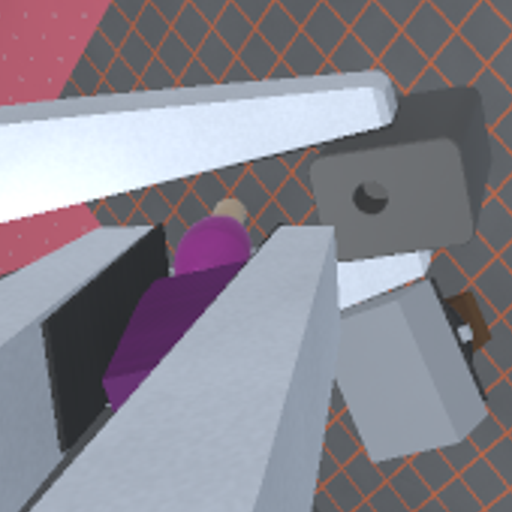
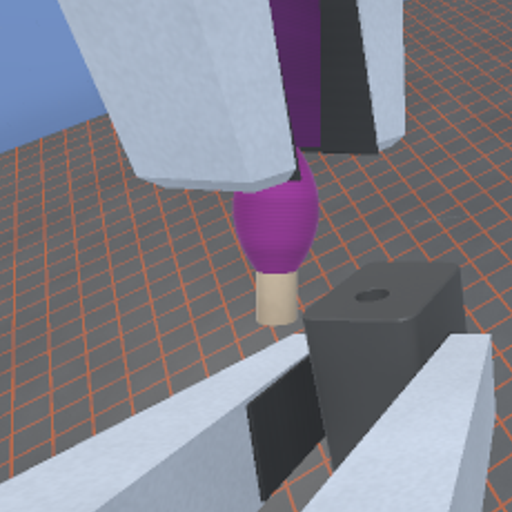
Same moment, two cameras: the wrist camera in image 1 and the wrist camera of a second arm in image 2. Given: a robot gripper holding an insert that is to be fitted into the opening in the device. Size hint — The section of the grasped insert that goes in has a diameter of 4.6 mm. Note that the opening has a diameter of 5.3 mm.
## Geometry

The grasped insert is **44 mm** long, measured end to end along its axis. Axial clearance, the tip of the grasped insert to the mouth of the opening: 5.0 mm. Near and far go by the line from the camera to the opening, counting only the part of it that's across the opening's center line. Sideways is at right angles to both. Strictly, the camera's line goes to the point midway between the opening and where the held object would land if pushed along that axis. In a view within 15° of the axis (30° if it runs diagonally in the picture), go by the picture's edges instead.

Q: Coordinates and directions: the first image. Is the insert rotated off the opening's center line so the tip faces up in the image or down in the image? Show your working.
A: Tip at x=230, y=212
30 mm back along its center line: x=192, y=314
If it were straight, that would be at x=139, y=302
The difference has a component of 13.5 px down in the image
At about 7.84 px/mm, that's 13.5 / 7.84 = 1.7 mm
Its rear end leans asin(1.7 / 30) = 3° that way, so its tip points up in the image
Answer: Up
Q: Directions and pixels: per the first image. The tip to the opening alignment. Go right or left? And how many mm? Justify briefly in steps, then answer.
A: Tip at x=230, y=212, opening at x=370, y=198
Gap along the axis ≈ 5.0 mm
Pushed straight in, it lands at x=241, y=200
Its miss has a component of 128.7 px left
Scale that way ≈ 6.4 px/mm
Offset = 128.7 / 6.4 = 20.1 mm
Answer: Right, 20.1 mm
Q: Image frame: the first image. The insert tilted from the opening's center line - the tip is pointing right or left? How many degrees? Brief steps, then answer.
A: Tip at x=230, y=212
30 mm back along its center line: x=192, y=314
If it were straight, that would be at x=139, y=302
The difference has a component of 48.9 px right
At about 8.42 px/mm, that's 48.9 / 8.42 = 5.8 mm
Its rear end leans asin(5.8 / 30) = 11° that way, so its tip points left
Answer: Left, 11 degrees
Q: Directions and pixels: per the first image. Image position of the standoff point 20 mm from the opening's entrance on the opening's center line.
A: x=340, y=249
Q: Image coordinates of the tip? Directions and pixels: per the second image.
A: x=276, y=320
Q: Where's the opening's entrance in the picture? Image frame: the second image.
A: x=372, y=294
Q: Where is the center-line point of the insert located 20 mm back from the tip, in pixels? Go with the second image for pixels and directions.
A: x=277, y=167
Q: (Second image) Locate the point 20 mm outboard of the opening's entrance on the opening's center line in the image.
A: x=353, y=173
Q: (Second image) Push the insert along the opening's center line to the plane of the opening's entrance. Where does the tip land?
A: x=284, y=354
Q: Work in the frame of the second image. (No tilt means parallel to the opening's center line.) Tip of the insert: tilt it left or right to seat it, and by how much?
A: Right by 10°
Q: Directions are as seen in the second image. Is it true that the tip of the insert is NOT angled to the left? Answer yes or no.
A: no
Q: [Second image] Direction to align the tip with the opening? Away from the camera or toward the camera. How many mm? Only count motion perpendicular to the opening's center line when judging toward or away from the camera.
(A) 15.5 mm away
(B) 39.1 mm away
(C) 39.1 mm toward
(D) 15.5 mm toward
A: A
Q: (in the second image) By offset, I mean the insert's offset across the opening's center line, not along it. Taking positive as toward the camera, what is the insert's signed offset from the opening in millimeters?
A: +15.5 mm
